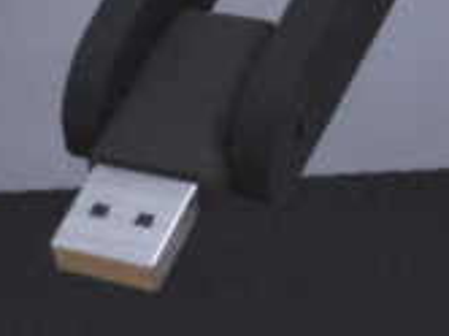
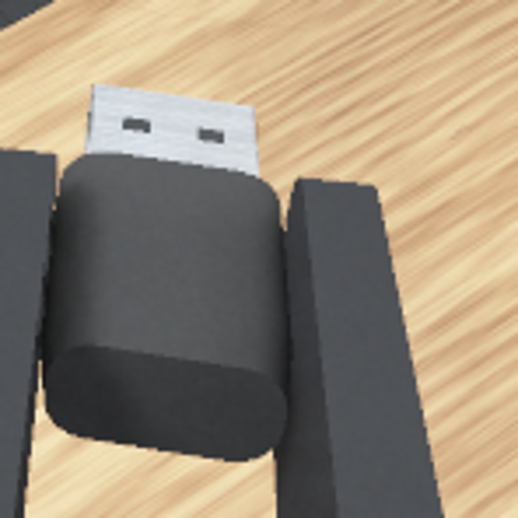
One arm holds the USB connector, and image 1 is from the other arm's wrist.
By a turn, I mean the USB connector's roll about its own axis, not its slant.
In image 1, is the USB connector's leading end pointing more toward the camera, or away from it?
Toward
